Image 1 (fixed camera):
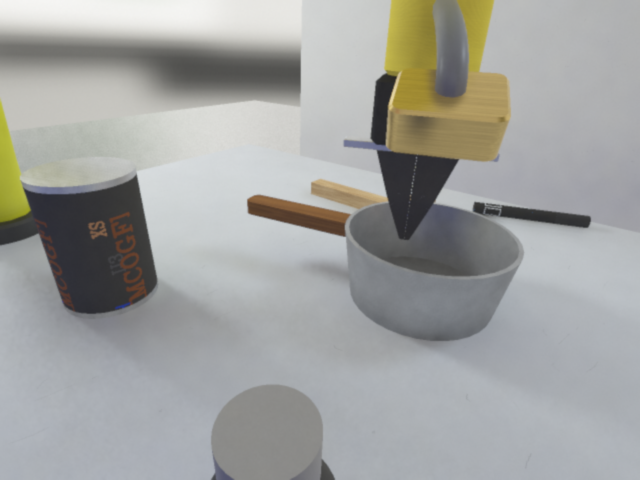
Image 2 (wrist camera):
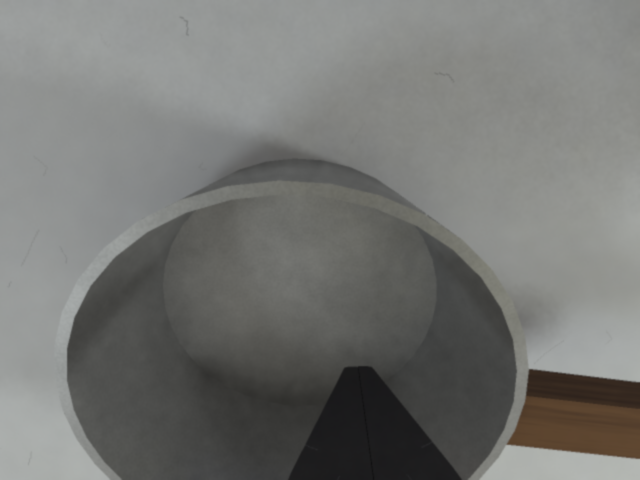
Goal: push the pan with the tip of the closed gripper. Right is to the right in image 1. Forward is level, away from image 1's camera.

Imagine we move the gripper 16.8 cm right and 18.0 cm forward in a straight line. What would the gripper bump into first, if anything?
The pan
